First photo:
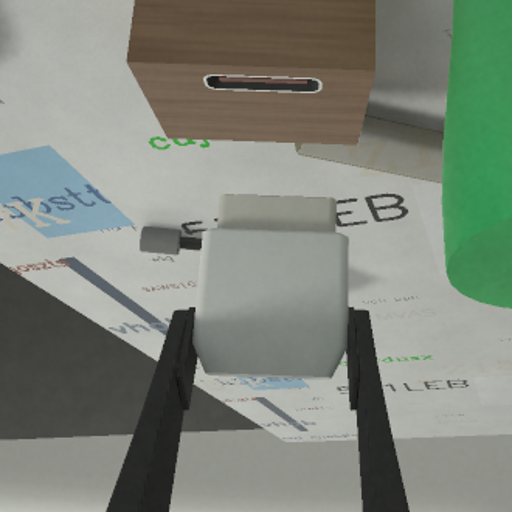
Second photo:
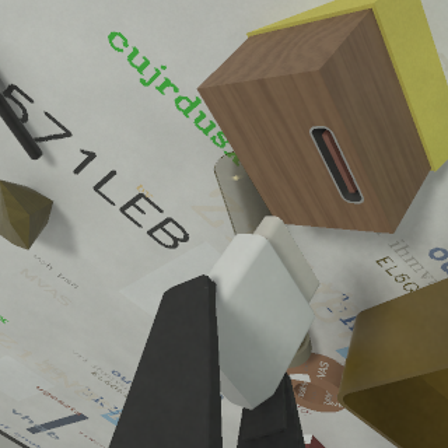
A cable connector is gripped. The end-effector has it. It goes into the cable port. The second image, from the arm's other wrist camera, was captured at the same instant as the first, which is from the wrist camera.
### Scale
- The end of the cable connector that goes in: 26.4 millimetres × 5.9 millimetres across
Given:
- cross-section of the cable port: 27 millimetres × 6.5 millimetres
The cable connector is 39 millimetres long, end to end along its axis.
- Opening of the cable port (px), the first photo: (263, 83)
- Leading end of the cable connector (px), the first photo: (278, 199)
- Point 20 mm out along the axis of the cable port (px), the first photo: (258, 162)
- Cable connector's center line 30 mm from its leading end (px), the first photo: (271, 334)
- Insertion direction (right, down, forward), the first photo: [0.03, -0.95, 0.30]
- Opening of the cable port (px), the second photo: (337, 166)
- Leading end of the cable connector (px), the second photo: (293, 251)
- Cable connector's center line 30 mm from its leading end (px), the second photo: (235, 345)
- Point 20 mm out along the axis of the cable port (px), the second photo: (303, 215)
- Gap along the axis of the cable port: 0.0288 m
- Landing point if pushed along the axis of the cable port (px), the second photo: (342, 179)
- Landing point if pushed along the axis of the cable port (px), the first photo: (283, 85)
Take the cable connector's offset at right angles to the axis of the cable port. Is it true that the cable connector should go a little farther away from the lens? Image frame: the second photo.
No
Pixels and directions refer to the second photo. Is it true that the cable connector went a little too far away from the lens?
Yes
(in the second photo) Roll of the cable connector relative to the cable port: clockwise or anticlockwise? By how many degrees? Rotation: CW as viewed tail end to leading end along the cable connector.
0°
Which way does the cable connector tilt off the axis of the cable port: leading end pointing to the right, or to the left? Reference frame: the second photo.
Left
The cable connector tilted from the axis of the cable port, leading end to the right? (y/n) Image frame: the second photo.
No
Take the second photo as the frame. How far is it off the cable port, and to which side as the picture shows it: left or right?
3.4 mm to the right
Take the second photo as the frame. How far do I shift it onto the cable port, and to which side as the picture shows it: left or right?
3.4 mm to the left
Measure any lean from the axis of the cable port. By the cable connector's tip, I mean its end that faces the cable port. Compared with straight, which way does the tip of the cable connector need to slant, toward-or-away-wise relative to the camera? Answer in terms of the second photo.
Toward the camera
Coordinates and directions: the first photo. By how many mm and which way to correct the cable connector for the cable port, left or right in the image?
5.0 mm left
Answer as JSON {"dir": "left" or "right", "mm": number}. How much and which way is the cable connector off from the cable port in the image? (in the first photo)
{"dir": "right", "mm": 5.0}
